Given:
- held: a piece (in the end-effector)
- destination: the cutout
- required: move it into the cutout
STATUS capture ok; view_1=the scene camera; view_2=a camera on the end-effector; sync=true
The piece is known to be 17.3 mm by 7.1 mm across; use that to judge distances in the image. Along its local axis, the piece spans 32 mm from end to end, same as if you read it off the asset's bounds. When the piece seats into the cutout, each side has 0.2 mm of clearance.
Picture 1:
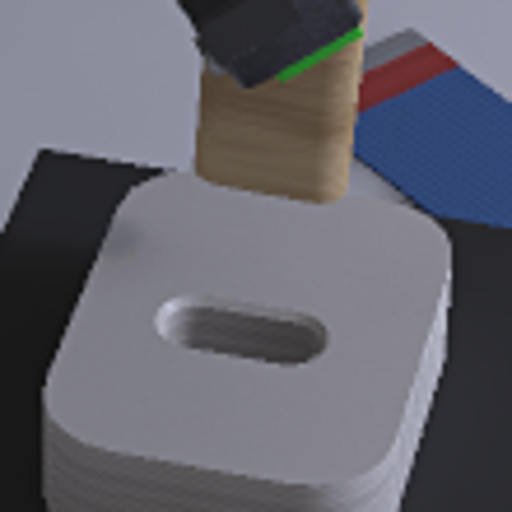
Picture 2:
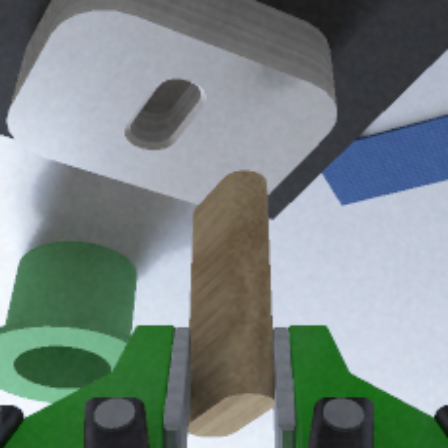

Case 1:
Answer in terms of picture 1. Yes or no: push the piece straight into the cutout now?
No. Swing the piece's tail end 3° to the left, pivoting on its leading end. Move the piece 2.4 mm to the left and 12.0 mm toward the viewer. Then push it straight in.
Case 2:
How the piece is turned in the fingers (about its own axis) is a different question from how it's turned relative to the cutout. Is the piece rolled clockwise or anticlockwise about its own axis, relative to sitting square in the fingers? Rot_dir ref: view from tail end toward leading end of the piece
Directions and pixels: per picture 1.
clockwise
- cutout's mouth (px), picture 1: (241, 329)
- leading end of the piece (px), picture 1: (270, 175)
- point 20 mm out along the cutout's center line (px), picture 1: (247, 186)
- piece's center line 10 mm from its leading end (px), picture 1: (277, 102)
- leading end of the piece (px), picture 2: (229, 199)
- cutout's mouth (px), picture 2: (164, 116)
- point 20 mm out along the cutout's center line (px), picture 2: (155, 221)
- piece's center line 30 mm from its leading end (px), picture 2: (229, 397)
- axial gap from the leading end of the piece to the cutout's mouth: 12.2 mm
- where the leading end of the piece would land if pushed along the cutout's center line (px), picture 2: (229, 138)
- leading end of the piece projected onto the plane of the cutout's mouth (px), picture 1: (266, 260)
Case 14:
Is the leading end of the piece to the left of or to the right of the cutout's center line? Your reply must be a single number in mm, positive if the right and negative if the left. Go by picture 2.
11.1
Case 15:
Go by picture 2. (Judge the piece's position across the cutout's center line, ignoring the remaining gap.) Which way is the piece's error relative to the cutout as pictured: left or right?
Right
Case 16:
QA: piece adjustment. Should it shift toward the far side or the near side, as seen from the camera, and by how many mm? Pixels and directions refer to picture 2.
Near side, 5.2 mm
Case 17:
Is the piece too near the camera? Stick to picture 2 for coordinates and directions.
No
